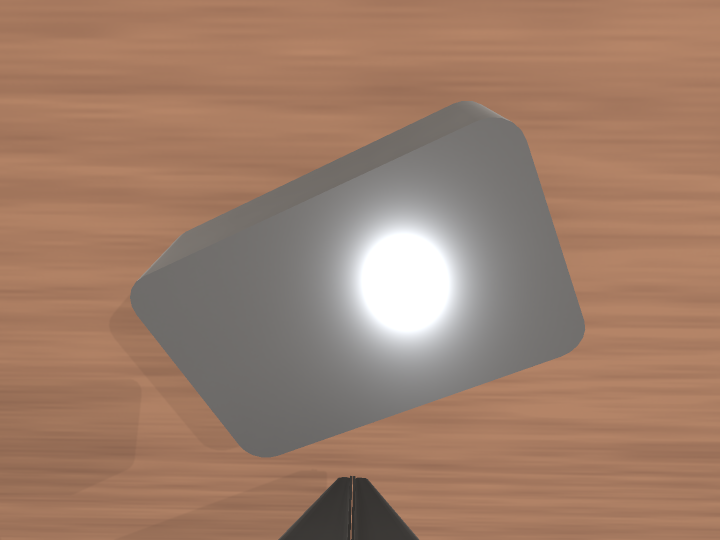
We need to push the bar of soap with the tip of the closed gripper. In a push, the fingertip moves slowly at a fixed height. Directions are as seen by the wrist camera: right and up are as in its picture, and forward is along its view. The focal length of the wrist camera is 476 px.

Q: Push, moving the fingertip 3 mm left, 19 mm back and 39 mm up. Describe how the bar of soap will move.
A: It slides, and turns clockwise by about 15° (seen from above).

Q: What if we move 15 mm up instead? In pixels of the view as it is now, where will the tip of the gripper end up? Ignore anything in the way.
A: (352, 429)
